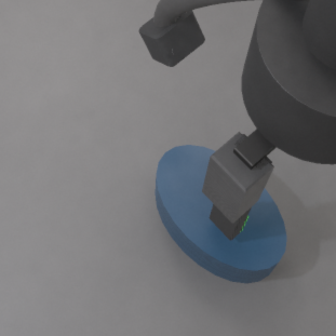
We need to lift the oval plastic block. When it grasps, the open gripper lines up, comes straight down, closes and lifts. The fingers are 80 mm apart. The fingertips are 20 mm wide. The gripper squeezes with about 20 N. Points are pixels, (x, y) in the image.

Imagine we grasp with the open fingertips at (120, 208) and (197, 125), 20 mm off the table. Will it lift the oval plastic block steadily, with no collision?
No.
